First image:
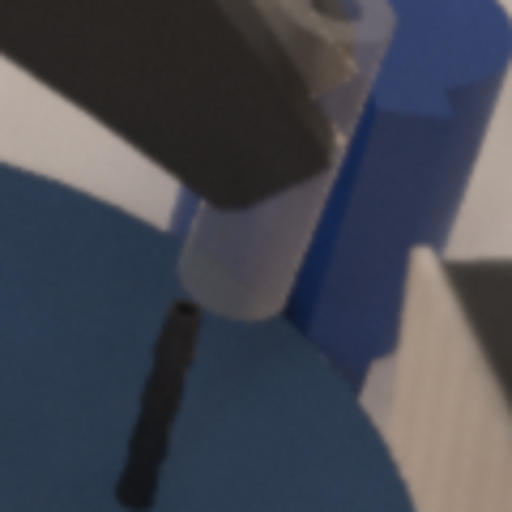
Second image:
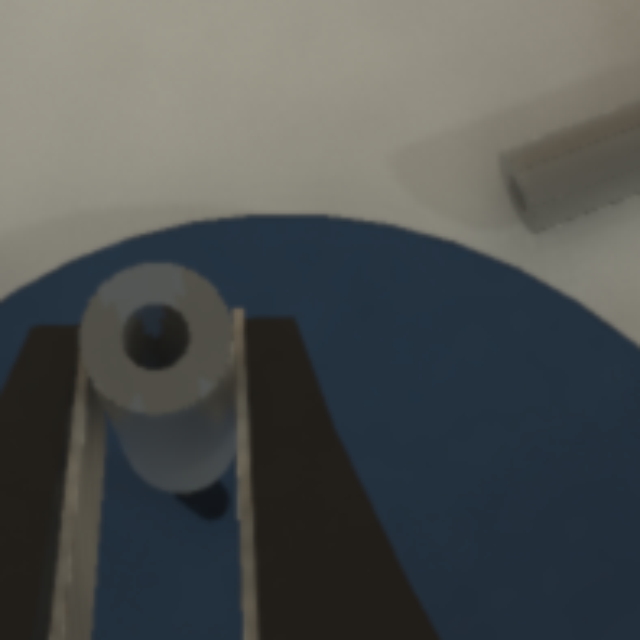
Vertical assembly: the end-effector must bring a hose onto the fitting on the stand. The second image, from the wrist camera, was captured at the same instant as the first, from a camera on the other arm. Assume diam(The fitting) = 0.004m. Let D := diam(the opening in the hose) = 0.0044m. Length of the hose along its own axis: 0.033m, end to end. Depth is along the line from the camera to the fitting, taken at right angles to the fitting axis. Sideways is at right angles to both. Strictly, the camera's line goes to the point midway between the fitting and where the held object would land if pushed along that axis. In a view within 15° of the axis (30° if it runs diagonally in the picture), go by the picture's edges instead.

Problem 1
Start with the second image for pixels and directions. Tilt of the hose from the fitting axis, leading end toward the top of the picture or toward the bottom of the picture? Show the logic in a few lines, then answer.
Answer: Leading end at (180, 432)
30 mm back along its center line: (158, 348)
If it were straight, that would be at (133, 376)
The difference has a component of 27.4 px toward the top of the picture
At about 15.12 px/mm, that's 27.4 / 15.12 = 1.8 mm
Its back end leans asin(1.8 / 30) = 3° that way, so its leading end points toward the bottom of the picture
So: Down
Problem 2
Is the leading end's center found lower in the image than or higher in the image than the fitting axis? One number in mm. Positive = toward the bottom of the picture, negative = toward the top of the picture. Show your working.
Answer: Leading end at (180, 432), fitting at (186, 476)
Gap along the axis ≈ 4.5 mm
Pushed straight on, it lands at (185, 439)
Its miss has a component of 37.1 px toward the top of the picture
Scale that way ≈ 11.76 px/mm
Offset = 37.1 / 11.76 = 3.2 mm
So: -3.2
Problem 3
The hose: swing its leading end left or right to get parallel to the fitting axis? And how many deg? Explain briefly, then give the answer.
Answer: Leading end at (180, 432)
30 mm back along its center line: (158, 348)
If it were straight, that would be at (133, 376)
The difference has a component of 24.7 px right
At about 14.89 px/mm, that's 24.7 / 14.89 = 1.7 mm
Its back end leans asin(1.7 / 30) = 3° that way, so its leading end points left
So: Right, 3°
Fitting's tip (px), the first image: (186, 309)
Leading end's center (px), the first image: (230, 283)
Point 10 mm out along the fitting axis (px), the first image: (209, 227)
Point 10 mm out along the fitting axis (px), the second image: (173, 464)
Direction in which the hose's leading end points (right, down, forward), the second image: [0.05, 0.42, 0.91]
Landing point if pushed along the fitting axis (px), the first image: (219, 320)
